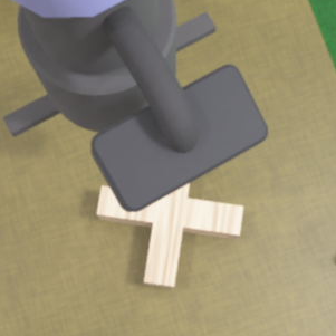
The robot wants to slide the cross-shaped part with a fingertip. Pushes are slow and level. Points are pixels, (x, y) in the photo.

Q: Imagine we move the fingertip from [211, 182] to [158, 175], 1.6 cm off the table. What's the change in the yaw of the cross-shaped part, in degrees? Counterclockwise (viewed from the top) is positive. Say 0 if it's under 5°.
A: 31
